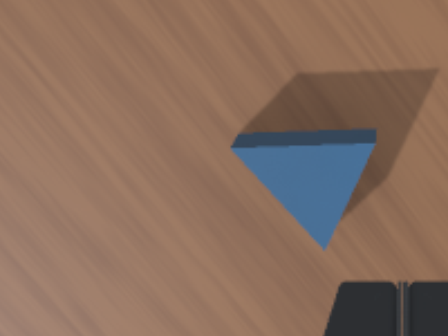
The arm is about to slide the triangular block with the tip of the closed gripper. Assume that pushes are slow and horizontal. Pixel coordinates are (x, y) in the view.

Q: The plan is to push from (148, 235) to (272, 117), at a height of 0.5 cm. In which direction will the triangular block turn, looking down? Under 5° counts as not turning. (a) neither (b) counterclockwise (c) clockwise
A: c
